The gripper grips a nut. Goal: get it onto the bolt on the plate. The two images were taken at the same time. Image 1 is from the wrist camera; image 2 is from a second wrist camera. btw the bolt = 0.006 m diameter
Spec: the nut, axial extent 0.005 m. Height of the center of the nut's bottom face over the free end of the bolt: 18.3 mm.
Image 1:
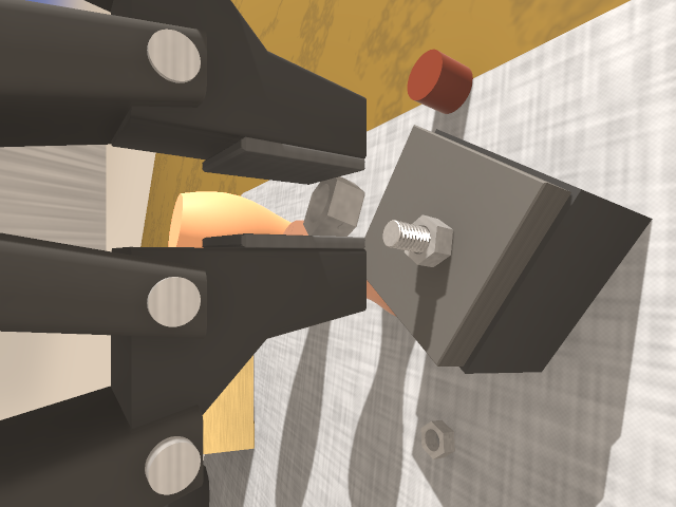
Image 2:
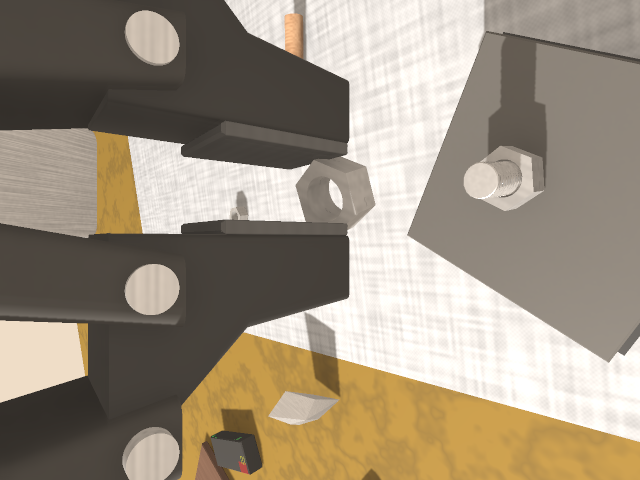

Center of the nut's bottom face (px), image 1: (347, 215)
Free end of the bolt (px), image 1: (390, 233)
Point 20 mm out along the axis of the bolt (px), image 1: (305, 215)
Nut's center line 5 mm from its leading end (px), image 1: (319, 203)
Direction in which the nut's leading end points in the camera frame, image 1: [0.86, 0.31, 0.40]
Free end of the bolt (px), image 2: (479, 180)
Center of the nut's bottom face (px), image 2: (345, 190)
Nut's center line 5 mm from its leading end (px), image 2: (324, 198)
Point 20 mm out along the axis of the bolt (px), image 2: (403, 187)
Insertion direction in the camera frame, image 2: [0.74, -0.14, 0.66]
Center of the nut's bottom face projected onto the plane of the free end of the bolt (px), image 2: (416, 184)
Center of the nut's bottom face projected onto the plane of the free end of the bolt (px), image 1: (430, 233)
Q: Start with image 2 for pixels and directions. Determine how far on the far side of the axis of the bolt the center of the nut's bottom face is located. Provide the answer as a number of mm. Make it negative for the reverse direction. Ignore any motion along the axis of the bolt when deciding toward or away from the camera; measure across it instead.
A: 12
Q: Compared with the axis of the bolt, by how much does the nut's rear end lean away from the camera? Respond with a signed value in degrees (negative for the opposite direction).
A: -6
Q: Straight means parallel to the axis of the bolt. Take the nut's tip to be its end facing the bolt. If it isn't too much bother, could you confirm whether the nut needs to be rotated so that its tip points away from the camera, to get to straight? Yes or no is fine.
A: No
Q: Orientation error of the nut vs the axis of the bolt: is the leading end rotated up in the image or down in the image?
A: Up
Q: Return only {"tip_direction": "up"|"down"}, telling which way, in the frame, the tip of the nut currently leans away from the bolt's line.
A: {"tip_direction": "up"}
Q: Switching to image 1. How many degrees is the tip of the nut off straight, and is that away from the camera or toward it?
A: 7°, toward the camera
